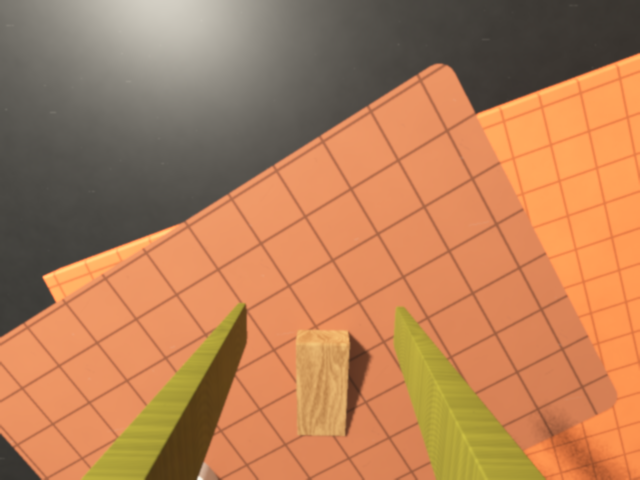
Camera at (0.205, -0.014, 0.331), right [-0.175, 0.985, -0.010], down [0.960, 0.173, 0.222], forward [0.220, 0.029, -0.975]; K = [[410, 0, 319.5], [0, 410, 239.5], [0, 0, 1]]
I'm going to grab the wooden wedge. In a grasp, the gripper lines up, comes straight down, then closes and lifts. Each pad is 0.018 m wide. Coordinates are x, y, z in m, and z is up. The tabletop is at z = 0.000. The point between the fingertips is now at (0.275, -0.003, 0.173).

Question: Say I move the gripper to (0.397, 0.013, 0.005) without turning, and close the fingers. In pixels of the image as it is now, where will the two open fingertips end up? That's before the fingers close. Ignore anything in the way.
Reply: (281, 372) and (350, 373)

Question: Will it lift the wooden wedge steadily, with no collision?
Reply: Yes

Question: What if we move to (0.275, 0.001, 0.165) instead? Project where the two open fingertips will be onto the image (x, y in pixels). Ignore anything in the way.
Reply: (259, 315) and (399, 318)

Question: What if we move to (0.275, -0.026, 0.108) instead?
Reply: (228, 267) and (336, 269)

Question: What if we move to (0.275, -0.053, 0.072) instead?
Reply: (200, 244) and (293, 246)

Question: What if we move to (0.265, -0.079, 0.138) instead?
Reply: (107, 246) and (232, 249)
